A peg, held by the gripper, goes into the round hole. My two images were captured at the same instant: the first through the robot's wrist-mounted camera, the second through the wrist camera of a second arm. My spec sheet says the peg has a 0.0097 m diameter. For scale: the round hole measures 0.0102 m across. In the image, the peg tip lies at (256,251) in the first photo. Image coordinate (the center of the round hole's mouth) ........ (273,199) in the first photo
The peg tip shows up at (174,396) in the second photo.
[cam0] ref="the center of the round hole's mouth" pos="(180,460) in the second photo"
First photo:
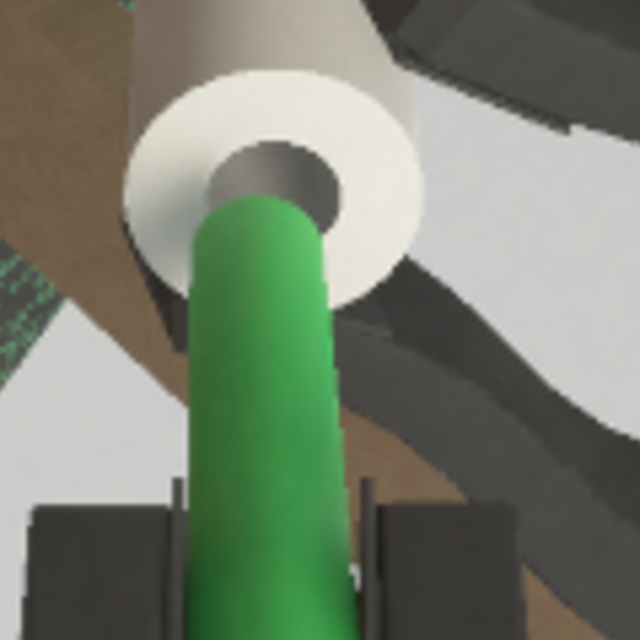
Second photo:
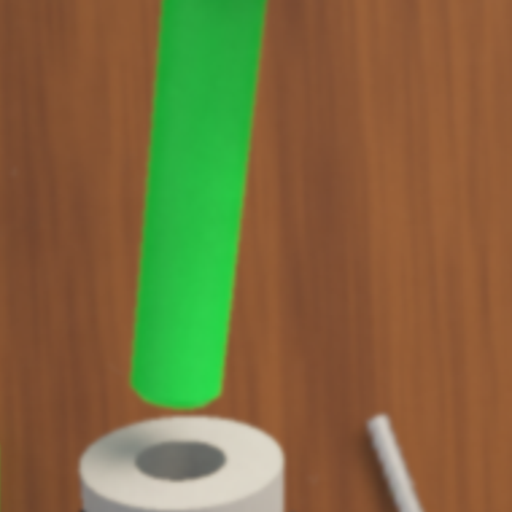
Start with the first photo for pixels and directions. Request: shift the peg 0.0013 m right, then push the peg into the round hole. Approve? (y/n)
No. Swing the peg's rear end 9 degrees away from the camera, pivoting on its tip. Then make that move, and slide it straight in.
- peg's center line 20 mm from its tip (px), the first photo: (262,388)
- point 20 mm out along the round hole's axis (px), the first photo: (277,368)
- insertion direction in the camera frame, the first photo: [0.01, -0.67, 0.74]
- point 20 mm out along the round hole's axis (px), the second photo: (172,282)
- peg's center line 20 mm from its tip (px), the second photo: (193,205)
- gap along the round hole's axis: 0.0070 m
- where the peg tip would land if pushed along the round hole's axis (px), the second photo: (177,455)
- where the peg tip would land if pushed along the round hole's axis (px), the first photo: (256,194)
